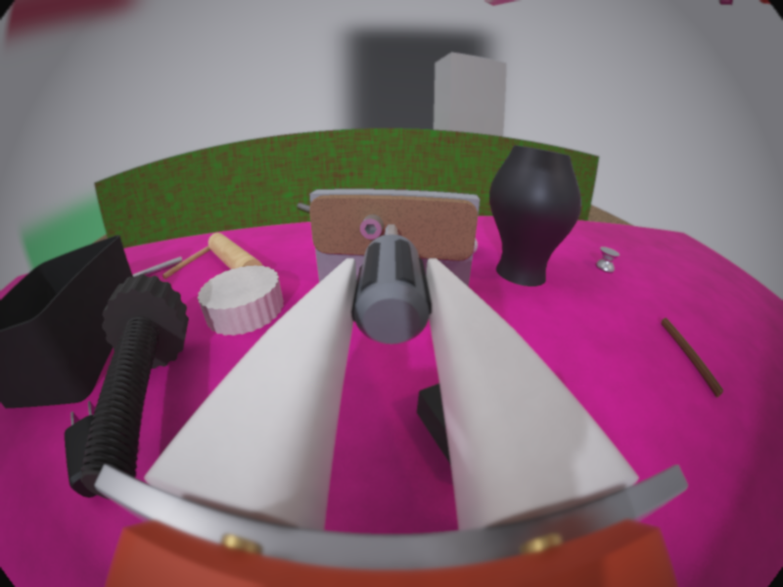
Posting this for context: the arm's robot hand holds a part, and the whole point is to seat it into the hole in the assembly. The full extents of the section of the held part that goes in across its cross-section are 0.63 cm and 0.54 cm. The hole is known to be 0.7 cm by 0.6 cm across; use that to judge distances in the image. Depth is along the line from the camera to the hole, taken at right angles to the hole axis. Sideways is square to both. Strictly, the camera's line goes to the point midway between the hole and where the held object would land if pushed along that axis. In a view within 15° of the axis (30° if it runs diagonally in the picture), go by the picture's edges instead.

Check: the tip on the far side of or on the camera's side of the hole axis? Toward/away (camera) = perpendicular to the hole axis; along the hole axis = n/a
Camera's side

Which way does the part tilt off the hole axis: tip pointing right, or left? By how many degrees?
Left, 6°

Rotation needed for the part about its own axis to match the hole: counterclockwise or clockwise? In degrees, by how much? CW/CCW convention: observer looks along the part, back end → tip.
0°

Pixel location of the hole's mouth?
(370,229)

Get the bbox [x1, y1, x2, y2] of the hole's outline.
[364, 223, 376, 234]

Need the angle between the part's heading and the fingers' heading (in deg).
0°

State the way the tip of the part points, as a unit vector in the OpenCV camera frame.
[0.00, -0.53, 0.85]

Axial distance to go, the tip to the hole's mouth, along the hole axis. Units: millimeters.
3.1 mm

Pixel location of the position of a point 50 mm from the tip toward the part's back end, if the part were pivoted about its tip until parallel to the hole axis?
(375,271)

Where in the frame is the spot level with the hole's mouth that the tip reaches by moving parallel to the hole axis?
(392,227)

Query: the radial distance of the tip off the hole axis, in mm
12.0 mm

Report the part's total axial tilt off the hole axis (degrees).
7°
